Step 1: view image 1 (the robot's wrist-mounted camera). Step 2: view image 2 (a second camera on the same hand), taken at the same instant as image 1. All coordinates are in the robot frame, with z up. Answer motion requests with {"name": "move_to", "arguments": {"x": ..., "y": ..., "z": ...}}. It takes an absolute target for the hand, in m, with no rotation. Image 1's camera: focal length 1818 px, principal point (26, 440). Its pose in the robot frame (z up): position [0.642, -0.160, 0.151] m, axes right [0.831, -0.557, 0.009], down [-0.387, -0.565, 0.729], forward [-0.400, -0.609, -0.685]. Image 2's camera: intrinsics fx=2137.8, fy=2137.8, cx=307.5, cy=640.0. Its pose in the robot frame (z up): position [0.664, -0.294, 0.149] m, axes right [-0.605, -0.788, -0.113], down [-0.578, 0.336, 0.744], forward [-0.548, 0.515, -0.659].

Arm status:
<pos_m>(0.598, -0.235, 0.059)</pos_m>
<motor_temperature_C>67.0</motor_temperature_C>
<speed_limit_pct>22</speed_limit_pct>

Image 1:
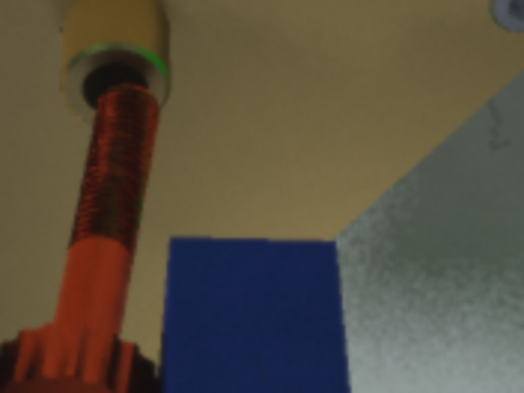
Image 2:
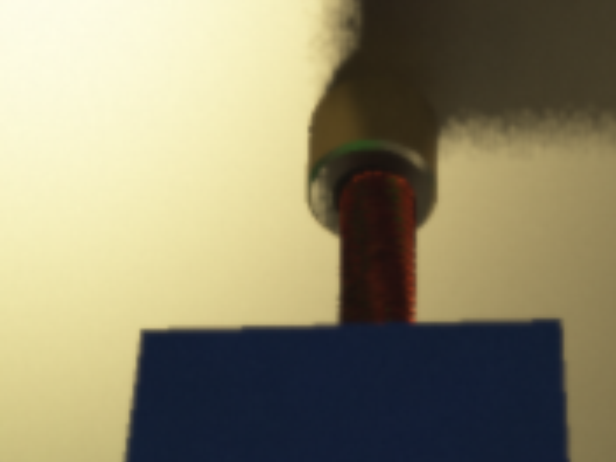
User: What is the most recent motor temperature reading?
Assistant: 67.0 C
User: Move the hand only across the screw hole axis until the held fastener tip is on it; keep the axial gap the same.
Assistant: {"name": "move_to", "arguments": {"x": 0.597, "y": -0.234, "z": 0.059}}
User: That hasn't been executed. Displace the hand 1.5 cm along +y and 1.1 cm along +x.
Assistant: {"name": "move_to", "arguments": {"x": 0.609, "y": -0.220, "z": 0.059}}
